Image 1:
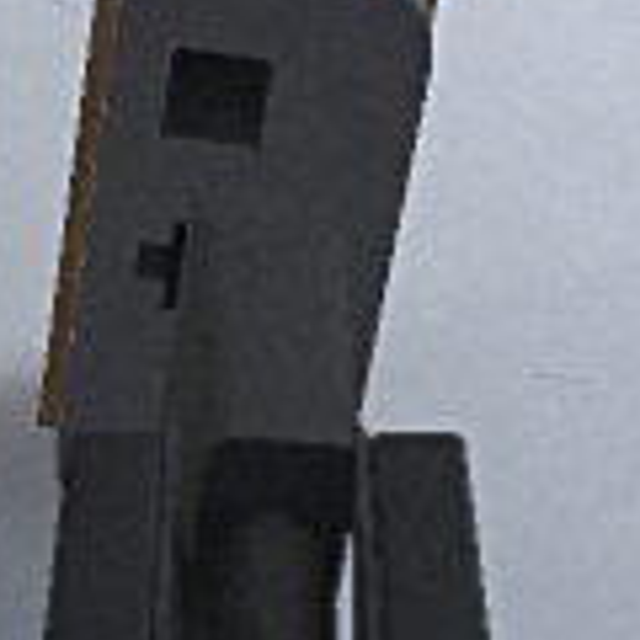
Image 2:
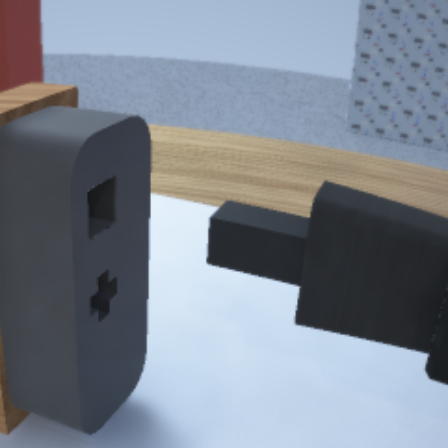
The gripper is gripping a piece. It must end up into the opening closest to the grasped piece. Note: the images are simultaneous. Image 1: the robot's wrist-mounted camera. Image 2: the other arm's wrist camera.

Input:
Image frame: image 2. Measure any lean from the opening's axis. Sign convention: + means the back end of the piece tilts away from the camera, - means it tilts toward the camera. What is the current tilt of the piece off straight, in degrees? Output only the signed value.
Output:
+3
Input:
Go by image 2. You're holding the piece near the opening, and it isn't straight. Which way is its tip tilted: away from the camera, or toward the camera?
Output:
toward
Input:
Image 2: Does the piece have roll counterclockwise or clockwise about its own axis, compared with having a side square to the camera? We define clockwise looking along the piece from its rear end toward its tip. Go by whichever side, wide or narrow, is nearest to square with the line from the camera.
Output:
counterclockwise
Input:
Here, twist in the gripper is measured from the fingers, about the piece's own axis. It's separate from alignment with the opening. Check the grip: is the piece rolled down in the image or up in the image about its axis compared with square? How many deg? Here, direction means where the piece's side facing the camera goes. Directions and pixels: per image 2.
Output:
8° up
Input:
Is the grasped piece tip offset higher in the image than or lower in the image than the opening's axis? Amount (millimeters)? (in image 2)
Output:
0.3 mm higher
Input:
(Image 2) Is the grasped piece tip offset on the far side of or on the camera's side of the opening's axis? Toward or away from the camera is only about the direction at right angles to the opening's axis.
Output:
far side
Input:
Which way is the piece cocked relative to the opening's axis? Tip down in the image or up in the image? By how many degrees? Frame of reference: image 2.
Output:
1° down
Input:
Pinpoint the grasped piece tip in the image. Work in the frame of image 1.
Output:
(238, 230)
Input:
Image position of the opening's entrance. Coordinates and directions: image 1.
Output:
(216, 99)
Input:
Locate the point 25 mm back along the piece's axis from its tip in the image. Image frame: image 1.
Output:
(252, 392)
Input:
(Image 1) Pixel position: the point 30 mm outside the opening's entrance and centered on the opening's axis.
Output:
(211, 260)
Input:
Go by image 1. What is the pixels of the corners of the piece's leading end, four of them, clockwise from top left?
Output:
(195, 184), (293, 193), (279, 276), (183, 267)
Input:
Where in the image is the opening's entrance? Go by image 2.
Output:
(102, 207)
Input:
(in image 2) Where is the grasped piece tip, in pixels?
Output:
(216, 231)
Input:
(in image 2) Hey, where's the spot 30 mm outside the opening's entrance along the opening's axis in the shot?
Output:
(246, 240)
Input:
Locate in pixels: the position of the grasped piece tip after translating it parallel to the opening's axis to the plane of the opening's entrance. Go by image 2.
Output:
(108, 207)
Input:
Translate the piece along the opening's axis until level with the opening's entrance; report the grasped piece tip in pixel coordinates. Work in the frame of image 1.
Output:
(239, 110)
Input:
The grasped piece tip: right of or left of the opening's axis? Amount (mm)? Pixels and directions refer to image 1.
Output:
2.3 mm right
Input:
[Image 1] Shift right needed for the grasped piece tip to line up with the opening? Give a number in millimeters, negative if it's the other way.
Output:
-2.3
